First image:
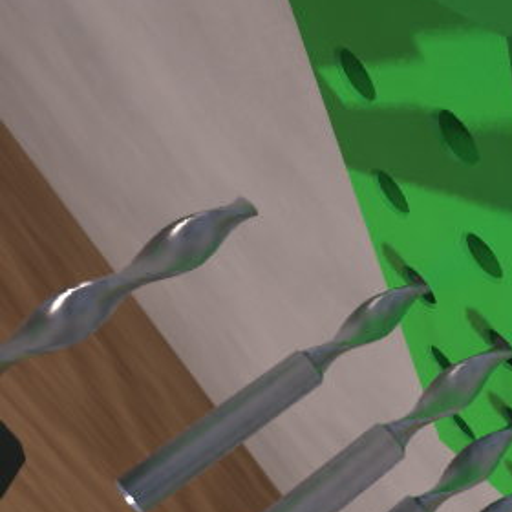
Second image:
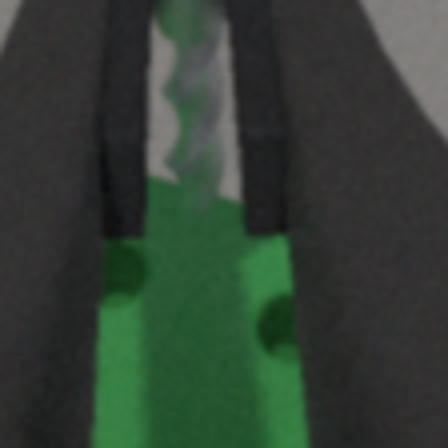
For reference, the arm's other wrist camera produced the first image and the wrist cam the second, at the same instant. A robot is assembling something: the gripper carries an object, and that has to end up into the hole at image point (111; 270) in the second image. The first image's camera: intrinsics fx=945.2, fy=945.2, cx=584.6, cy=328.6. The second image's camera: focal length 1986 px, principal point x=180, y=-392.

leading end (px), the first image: x=247, y=206
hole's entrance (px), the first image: x=390, y=193
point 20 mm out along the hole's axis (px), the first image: x=248, y=287
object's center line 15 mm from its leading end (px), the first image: x=123, y=282
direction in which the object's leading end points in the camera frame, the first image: [0.70, -0.58, 0.42]
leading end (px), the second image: x=193, y=190
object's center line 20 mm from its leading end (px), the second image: x=191, y=86
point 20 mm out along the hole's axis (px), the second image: x=101, y=181
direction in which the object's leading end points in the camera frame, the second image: [0.02, 0.62, 0.78]
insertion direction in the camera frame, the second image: [0.02, 0.62, 0.78]
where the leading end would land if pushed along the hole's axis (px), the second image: x=195, y=257
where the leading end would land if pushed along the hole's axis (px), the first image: x=359, y=137

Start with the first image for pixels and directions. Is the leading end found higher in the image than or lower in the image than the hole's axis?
higher

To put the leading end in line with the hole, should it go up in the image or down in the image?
down
